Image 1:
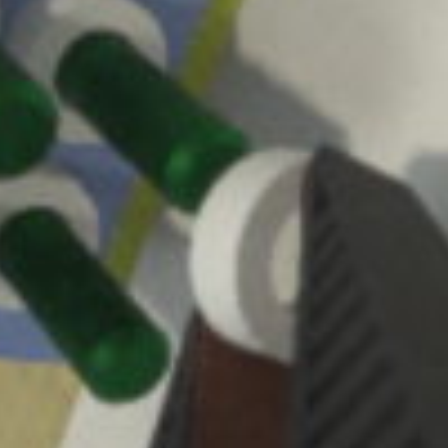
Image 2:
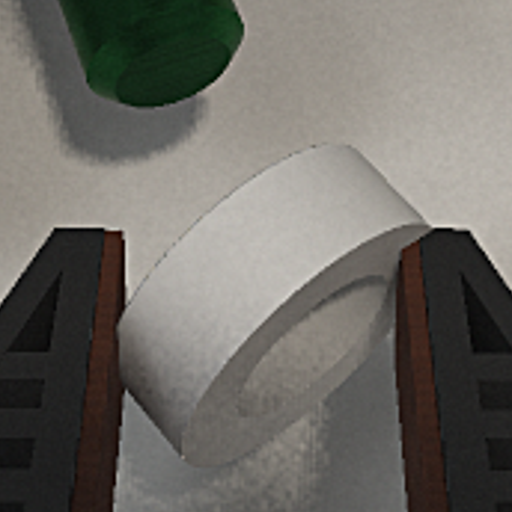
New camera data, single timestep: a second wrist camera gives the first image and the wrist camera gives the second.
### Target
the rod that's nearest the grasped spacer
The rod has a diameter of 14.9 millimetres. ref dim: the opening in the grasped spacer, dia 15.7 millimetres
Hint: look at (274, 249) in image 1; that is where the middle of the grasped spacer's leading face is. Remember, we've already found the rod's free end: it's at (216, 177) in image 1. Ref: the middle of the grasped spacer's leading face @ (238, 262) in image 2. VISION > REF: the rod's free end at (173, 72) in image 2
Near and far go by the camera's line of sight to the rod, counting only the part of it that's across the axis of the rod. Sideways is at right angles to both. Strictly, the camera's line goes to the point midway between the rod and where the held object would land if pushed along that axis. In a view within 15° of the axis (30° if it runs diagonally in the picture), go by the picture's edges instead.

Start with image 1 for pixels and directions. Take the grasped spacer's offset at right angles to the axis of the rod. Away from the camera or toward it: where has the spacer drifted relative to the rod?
Toward it
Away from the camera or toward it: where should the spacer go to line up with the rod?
Away from it
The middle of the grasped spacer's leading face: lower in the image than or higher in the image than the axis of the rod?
Lower
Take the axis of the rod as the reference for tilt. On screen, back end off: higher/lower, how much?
Higher, 17°
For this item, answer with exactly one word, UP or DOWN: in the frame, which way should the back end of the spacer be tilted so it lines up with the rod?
DOWN
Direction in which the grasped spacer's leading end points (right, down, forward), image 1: [-0.64, 0.03, 0.77]
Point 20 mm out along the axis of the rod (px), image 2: (249, 268)
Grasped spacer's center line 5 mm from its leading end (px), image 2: (277, 305)
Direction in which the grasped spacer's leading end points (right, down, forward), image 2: [-0.64, -0.61, 0.47]
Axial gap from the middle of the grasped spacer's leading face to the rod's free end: 20.4 mm
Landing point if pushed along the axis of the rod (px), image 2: (160, 59)
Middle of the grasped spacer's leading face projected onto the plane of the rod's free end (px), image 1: (197, 181)
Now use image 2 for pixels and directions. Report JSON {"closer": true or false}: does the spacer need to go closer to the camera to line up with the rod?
{"closer": false}
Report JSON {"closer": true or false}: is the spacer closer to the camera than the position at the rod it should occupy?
{"closer": true}
